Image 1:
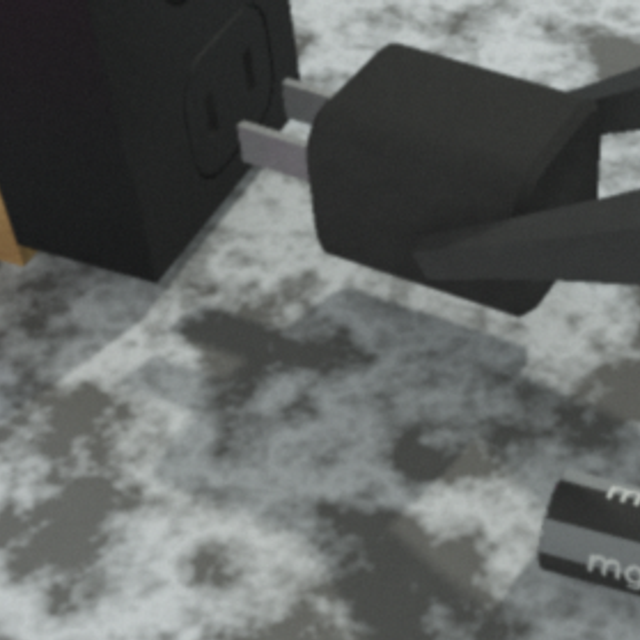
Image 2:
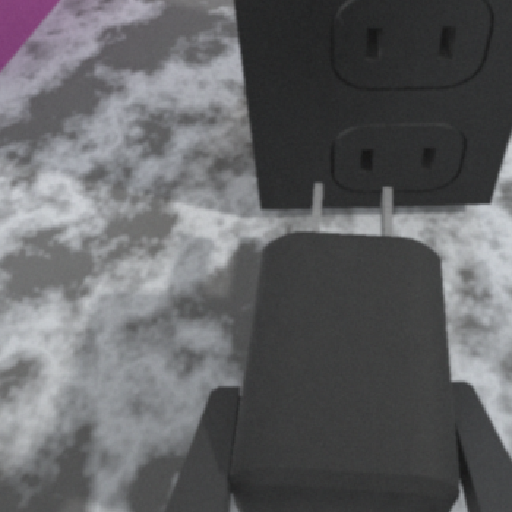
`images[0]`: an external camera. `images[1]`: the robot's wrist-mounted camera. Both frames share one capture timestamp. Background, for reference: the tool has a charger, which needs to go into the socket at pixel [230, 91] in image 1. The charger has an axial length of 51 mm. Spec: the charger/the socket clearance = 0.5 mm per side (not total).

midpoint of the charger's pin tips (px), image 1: (263, 118)
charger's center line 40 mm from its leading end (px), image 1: (495, 190)
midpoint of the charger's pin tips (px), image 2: (352, 194)
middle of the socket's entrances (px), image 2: (397, 160)
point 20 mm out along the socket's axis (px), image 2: (408, 244)
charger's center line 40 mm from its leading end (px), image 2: (344, 423)
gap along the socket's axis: 11.9 mm
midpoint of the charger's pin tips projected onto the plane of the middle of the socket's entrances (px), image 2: (349, 146)
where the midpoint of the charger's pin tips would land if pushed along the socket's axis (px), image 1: (195, 101)

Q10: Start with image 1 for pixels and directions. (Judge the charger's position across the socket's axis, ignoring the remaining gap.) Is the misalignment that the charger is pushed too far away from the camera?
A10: No

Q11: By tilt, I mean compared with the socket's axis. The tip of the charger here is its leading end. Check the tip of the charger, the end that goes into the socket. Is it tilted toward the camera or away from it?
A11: Away from it

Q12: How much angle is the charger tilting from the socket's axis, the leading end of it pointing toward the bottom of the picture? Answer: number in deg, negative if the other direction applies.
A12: -3

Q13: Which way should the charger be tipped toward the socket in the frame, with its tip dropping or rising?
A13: dropping
